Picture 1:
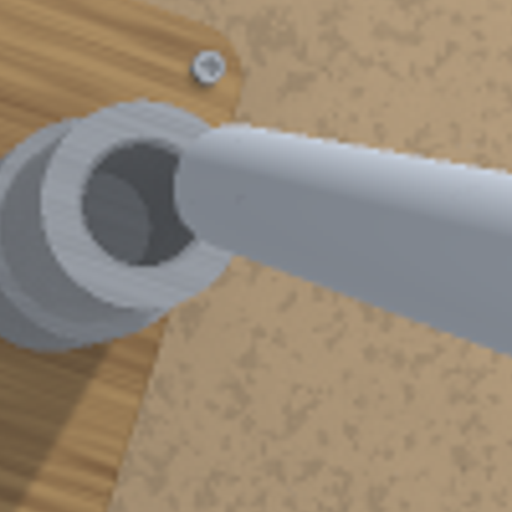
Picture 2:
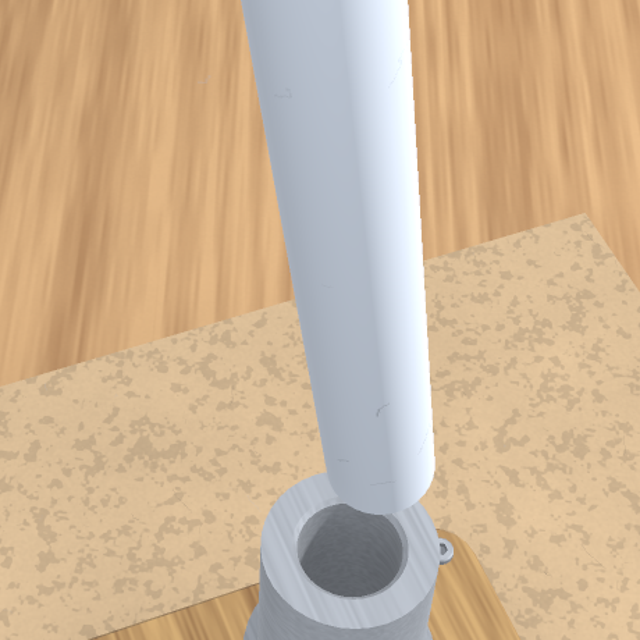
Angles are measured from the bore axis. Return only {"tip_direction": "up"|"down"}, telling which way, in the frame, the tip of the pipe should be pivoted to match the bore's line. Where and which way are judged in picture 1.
{"tip_direction": "down"}

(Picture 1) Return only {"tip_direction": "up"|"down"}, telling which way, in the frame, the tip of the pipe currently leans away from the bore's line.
{"tip_direction": "up"}

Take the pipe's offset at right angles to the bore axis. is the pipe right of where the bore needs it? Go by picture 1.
yes

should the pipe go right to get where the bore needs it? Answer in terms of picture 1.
no

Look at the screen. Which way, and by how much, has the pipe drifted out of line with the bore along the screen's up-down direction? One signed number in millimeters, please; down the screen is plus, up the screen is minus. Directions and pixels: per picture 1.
+0.6 mm

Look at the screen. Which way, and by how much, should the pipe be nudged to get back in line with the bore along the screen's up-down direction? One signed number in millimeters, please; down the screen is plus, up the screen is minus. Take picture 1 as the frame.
-0.6 mm
